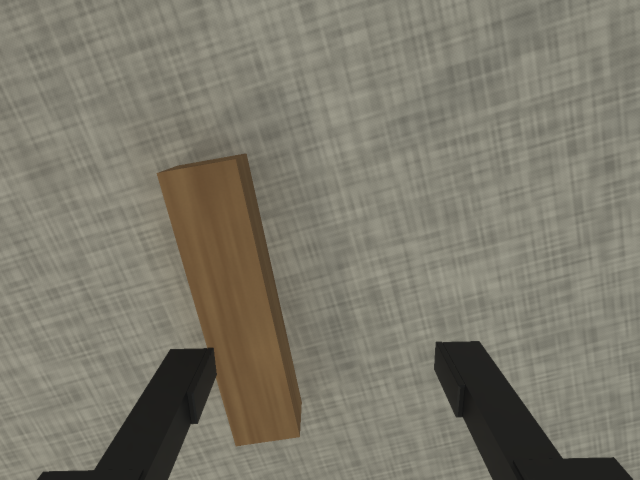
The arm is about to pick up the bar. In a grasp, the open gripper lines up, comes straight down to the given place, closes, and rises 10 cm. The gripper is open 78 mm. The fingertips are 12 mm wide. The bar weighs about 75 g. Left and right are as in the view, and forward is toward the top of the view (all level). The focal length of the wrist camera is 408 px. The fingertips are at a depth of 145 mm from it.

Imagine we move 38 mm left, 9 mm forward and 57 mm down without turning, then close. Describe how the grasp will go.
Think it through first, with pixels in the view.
Open fingertips: [164, 276] and [326, 272]
Their height above the table: 12 mm
Way in: clear.
The fingers overlap it by 15 mm from their tips.
Width at the pads: 34 mm
Once gripped, the pads press on it about 5° from head-on.
Weight: about 75 g
Center of mass: [240, 306], 16 mm horizontally from the middle of where it's gripped
The pads can hold that.
Answer: It's held firmly, and lifts cleanly.

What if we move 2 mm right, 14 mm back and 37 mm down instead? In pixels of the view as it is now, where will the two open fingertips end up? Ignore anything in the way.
[241, 339] and [412, 335]

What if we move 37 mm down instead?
[235, 312] and [411, 307]

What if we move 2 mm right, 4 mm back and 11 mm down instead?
[228, 354] and [431, 348]
